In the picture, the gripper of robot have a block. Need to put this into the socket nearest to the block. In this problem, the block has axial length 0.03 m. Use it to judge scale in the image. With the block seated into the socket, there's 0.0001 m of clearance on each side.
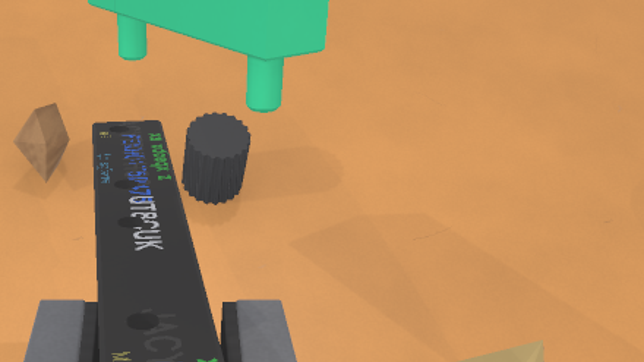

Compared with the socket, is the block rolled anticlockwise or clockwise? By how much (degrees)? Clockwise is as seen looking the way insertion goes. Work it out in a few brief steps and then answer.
Across its leading end, its midline runs from [178, 83] to [204, 78]
Matched to the socket, that would run from [176, 81] to [206, 80]
So it's rolled about 27° anticlockwise
Final answer: Anticlockwise, 27°
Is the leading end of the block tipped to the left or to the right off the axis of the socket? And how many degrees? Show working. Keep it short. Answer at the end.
Leading end at [191, 80]
10 mm back along its center line: [191, 10]
If it were straight, that would be at [191, 10]
The difference has a component of 0.0 px to the left
At about 6.84 px/mm, that's 0.0 / 6.84 = 0.0 mm
Its tail end leans asin(0.0 / 10) = 0° that way
Final answer: 0°
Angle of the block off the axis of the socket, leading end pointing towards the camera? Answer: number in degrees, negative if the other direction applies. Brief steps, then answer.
Leading end at [191, 80]
10 mm back along its center line: [191, 10]
If it were straight, that would be at [191, 10]
The difference has a component of 0.0 px further from the camera
At about 1.33 px/mm, that's 0.0 / 1.33 = 0.0 mm
Its tail end leans asin(0.0 / 10) = 0° that way
Final answer: 0
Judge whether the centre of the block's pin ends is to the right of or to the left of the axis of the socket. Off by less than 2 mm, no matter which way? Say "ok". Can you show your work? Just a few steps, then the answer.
Leading end at [191, 80], socket at [136, 266]
Gap along the axis ≈ 27.8 mm
Pushed straight in, it lands at [190, 247]
Its miss has a component of 55.0 px to the right
Scale that way ≈ 5.94 px/mm
Offset = 55.0 / 5.94 = 9.3 mm
Final answer: Right
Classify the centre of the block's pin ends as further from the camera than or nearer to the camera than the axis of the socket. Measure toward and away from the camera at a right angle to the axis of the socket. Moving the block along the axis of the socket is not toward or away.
Further
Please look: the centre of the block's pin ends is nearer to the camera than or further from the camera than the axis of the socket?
Further
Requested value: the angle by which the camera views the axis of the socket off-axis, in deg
64°
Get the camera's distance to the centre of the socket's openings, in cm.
13.7 cm
